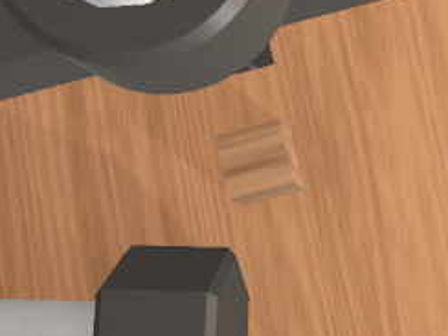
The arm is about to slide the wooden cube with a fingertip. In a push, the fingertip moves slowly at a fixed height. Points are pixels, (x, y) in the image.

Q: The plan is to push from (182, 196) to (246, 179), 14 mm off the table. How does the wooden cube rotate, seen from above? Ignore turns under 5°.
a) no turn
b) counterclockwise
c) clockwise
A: b
